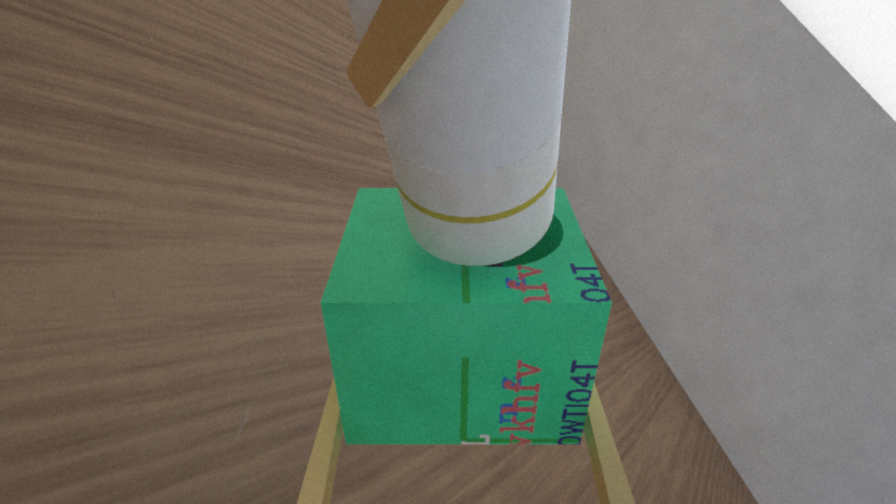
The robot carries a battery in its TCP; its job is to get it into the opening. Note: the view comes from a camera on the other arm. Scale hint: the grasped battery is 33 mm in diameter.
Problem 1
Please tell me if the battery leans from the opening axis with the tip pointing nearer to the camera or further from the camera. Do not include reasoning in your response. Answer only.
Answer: Further
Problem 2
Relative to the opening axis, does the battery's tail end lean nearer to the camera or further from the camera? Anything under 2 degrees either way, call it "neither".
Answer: Nearer
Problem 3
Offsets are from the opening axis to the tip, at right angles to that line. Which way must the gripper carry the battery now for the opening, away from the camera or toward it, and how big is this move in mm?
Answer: Away from the camera, 5.1 mm.
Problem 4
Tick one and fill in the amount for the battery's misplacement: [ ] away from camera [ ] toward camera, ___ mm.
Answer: Toward camera, 5.1 mm
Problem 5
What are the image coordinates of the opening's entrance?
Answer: (492, 226)
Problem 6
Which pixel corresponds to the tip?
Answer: (478, 206)
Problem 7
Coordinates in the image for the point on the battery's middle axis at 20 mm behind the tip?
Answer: (472, 137)
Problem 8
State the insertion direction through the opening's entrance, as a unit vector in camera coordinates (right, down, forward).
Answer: [0.00, 0.84, 0.54]
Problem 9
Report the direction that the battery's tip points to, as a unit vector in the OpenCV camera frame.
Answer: [0.11, 0.61, 0.79]
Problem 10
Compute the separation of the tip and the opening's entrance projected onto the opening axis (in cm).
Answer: 0.80
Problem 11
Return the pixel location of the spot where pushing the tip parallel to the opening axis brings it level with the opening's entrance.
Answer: (477, 236)
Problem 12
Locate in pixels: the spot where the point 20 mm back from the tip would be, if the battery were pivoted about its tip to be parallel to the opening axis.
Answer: (481, 120)
